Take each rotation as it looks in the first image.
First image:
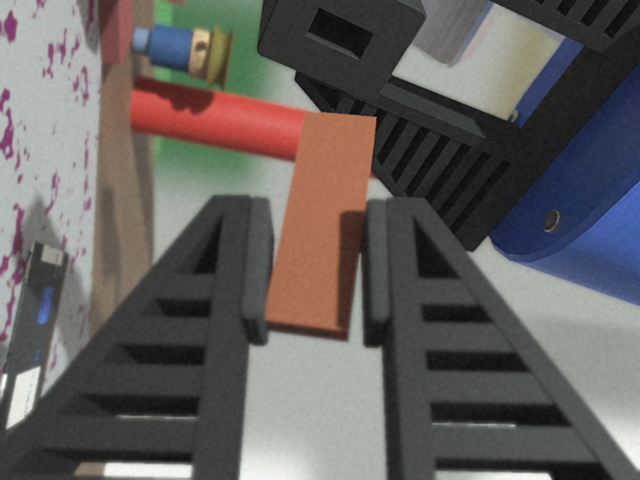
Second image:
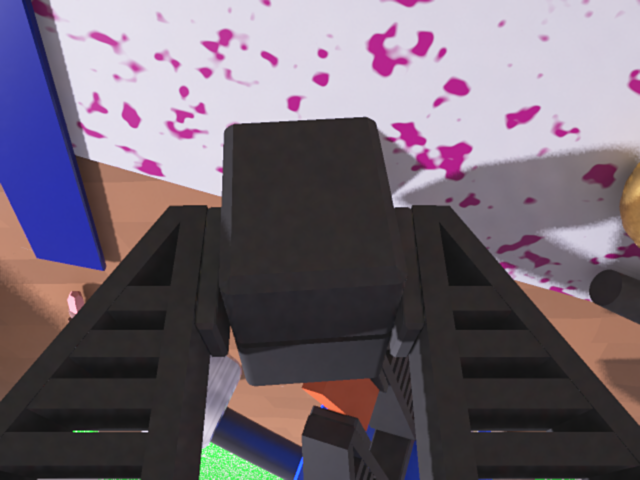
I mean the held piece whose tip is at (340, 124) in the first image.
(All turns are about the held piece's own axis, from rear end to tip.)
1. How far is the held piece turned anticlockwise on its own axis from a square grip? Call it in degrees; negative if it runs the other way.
2.7
